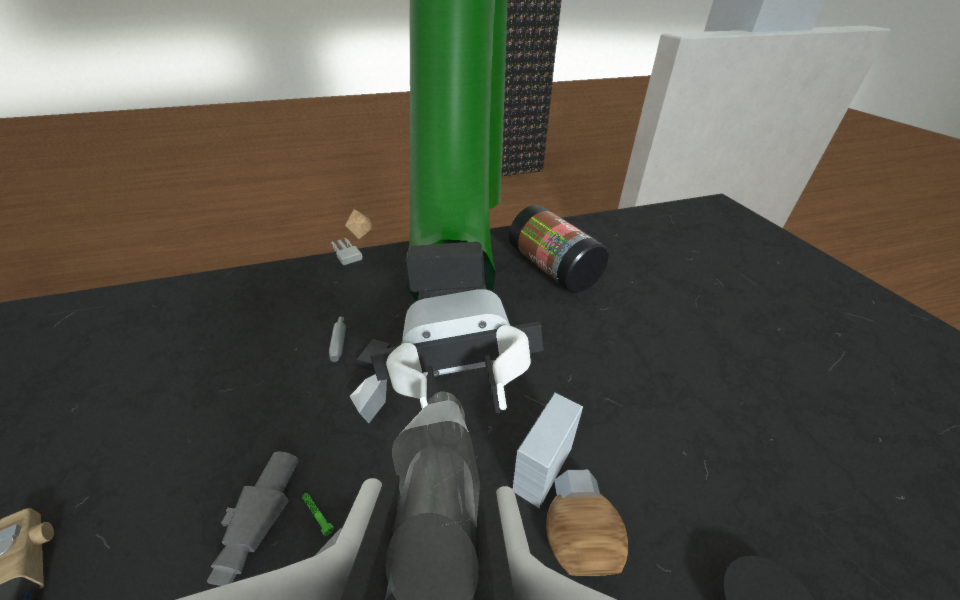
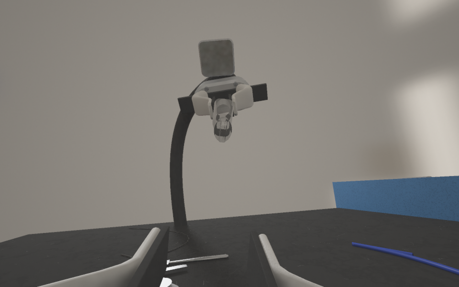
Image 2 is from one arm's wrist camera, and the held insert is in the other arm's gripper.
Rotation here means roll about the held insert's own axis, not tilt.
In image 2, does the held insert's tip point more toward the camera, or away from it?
Toward

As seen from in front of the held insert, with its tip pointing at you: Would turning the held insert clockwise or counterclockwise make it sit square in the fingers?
Counterclockwise

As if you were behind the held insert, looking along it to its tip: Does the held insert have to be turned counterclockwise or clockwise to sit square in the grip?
Clockwise

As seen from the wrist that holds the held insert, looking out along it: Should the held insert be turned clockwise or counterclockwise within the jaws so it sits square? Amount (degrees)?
16° clockwise
